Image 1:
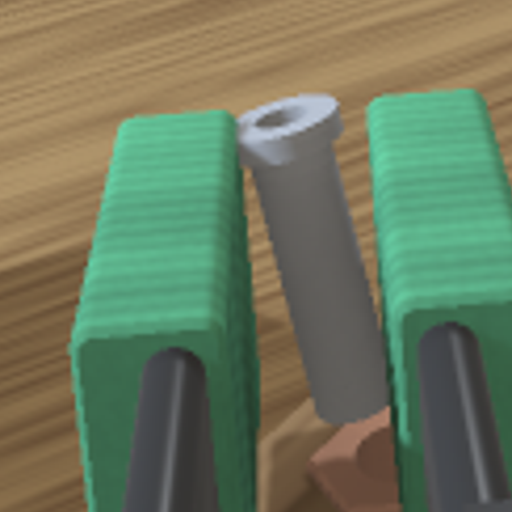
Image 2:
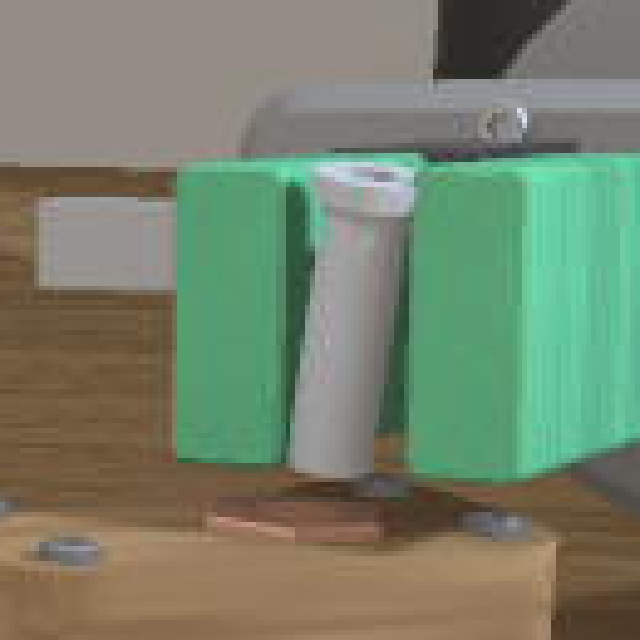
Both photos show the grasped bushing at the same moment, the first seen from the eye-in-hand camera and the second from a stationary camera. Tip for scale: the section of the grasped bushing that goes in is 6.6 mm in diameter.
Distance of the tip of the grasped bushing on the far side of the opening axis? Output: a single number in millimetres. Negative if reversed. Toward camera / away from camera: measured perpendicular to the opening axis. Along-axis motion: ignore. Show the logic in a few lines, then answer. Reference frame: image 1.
Image 1: lower end at [356, 400], opening at [403, 451]
Image 2: lower end at [328, 464], opening at [293, 510]
Let g be the gap along the axis, d the offset away from image 1's camera, and s the offset to the right in image 1
s ≈ -3.1 mm
In image 1 it looks 4.1 mm out along the axis: 0.84 g + 0.55 d + 0.01 s = 4.1
In image 2 it looks 3.8 mm out along the axis: 0.98 g - 0.18 d + 0.07 s = 3.8
Solving: g = 4.3 mm, d = 1.0 mm
Answer: +1.0
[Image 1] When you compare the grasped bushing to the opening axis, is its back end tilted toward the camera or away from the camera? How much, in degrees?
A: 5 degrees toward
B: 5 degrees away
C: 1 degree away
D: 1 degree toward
B
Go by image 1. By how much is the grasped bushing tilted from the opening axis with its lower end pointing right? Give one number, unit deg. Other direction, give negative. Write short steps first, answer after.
Lower end at [356, 400]
20 mm back along its center line: [292, 158]
If it were straight, that would be at [323, 159]
The difference has a component of 31.6 px left
At about 13.12 px/mm, that's 31.6 / 13.12 = 2.4 mm
Its back end leans asin(2.4 / 20) = 7° that way, so its lower end points right
Answer: +7
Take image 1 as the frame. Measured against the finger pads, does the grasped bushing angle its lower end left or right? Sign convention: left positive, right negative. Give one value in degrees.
-10
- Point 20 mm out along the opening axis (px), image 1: [372, 212]
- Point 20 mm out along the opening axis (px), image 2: [307, 261]
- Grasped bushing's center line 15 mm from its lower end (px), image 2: [356, 280]
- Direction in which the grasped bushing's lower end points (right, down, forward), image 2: [-0.06, 0.94, 0.34]
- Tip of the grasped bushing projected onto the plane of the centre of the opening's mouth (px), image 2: [325, 517]
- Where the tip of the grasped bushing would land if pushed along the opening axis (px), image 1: [362, 450]
